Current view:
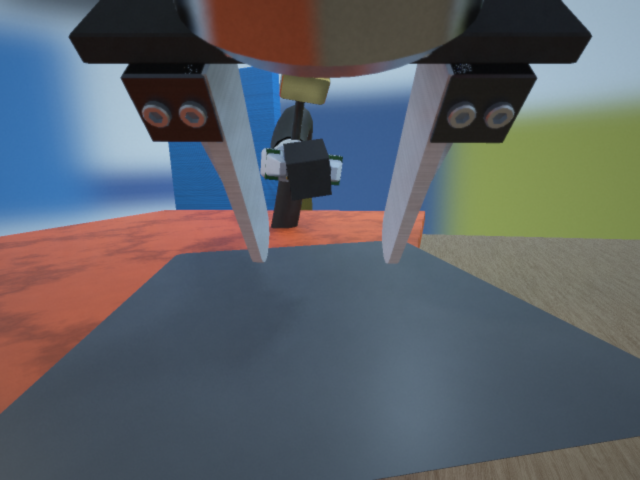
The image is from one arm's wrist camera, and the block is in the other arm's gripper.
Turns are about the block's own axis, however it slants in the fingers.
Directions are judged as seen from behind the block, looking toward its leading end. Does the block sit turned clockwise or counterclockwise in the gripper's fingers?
clockwise
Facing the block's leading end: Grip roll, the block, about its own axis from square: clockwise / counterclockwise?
counterclockwise
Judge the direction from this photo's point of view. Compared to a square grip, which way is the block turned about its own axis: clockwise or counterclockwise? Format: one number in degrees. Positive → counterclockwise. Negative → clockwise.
15
